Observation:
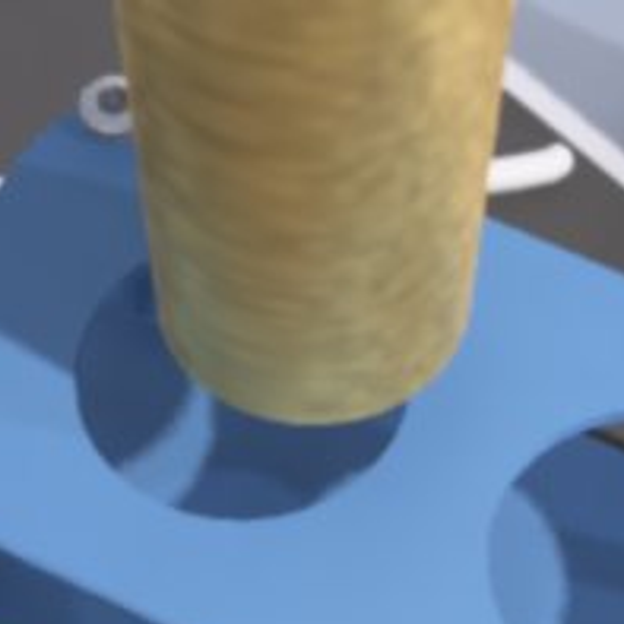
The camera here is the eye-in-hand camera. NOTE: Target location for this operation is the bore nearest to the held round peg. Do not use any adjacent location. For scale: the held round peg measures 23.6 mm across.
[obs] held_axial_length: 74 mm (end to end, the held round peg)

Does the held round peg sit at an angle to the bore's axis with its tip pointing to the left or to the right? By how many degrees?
0°
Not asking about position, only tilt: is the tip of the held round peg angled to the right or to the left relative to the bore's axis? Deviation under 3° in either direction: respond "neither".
neither
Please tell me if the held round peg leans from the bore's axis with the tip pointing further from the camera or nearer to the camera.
nearer
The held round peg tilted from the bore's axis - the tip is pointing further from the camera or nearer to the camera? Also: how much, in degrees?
nearer, 3°
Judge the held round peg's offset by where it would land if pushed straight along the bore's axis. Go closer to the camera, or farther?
Closer.
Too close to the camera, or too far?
Too far.
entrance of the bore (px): [242, 371]
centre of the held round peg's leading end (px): [313, 293]
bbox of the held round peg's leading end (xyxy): [157, 173, 469, 424]
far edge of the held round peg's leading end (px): [306, 173]
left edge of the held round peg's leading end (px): [156, 299]
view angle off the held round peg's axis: 40°
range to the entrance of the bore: 12.4 cm
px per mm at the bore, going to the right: 12.6
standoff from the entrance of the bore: 8 mm
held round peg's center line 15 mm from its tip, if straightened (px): [312, 146]
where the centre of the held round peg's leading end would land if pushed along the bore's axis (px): [313, 355]
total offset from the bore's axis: 6 mm
